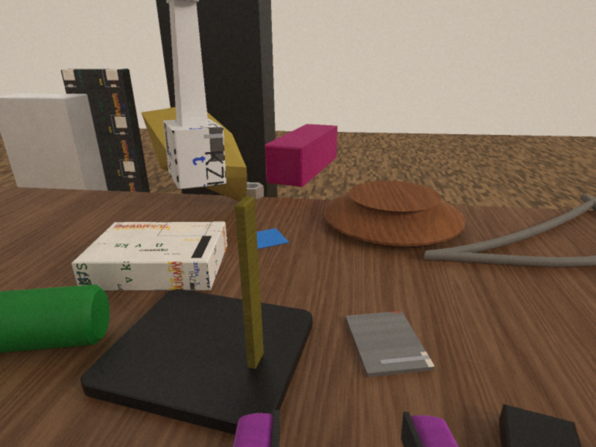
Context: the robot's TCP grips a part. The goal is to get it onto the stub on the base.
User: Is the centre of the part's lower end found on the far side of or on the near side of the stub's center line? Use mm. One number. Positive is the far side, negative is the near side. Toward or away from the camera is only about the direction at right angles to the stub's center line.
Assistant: 22.5
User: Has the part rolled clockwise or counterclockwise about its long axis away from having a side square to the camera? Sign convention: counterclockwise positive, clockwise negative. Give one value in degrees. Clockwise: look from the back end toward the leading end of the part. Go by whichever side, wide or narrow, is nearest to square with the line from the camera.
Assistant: 10.6
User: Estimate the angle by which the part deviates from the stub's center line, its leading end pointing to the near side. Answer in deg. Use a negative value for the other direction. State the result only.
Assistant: 0.8
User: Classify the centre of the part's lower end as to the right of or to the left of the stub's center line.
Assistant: Left
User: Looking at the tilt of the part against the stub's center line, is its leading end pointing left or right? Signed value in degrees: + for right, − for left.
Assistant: -2.0
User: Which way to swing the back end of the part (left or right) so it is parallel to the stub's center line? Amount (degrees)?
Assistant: Left, 2.0°
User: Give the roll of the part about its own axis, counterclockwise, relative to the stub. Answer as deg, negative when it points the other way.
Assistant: 40.9
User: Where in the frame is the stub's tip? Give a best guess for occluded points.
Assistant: (244, 200)
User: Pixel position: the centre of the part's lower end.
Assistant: (196, 178)
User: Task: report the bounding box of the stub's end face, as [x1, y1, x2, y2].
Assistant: [237, 195, 252, 204]
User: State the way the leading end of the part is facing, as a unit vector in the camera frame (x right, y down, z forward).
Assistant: [-0.02, 0.92, 0.39]
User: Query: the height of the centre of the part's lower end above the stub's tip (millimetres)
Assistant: 0.5 mm
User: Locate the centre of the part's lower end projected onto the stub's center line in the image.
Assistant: (244, 198)
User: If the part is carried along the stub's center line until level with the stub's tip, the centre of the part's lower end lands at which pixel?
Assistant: (196, 179)
